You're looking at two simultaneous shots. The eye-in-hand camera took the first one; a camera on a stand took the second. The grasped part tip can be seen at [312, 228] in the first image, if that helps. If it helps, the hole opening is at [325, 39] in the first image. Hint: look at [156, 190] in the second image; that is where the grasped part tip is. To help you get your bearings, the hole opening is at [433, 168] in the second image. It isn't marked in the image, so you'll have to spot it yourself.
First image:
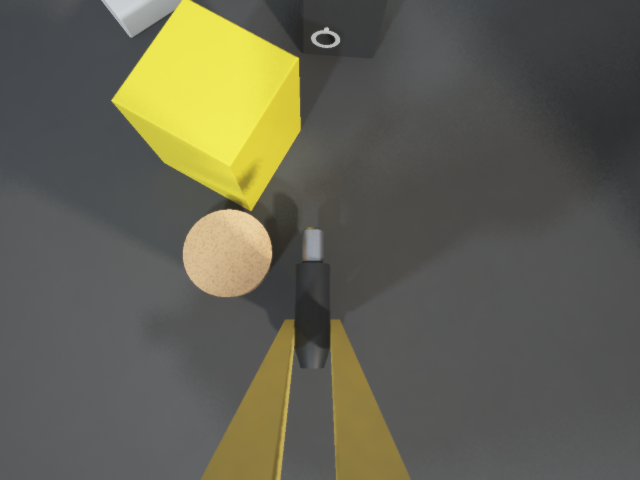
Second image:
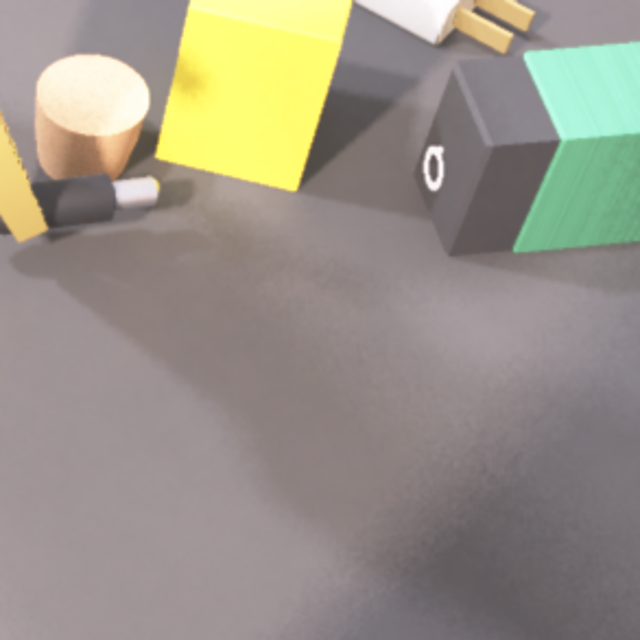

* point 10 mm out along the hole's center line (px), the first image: [324, 61]
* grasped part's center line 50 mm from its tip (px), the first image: [312, 364]
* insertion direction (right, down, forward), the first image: [0.07, -0.98, 0.18]
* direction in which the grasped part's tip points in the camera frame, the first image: [0.00, -0.98, 0.20]
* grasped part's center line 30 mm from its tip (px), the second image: [51, 204]
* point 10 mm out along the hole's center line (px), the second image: [399, 171]
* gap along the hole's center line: 80.1 mm
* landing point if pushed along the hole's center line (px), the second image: [435, 165]
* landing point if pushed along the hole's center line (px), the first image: [326, 37]

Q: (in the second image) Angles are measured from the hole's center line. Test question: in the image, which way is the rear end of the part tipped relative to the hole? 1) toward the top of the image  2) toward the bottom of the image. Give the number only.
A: 2

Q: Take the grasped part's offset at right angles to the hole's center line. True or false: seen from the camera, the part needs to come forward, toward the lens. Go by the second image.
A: False

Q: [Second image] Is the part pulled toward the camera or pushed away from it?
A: pulled

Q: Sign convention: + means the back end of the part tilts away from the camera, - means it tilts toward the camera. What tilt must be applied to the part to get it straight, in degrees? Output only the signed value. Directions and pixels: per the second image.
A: +3

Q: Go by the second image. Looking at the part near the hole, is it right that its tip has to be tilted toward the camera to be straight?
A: Yes

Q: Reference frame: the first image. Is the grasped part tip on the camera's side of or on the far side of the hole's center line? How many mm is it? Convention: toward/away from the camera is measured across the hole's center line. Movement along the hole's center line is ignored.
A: camera's side, 1.3 mm

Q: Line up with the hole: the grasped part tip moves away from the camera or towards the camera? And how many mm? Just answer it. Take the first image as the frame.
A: away, 1.3 mm
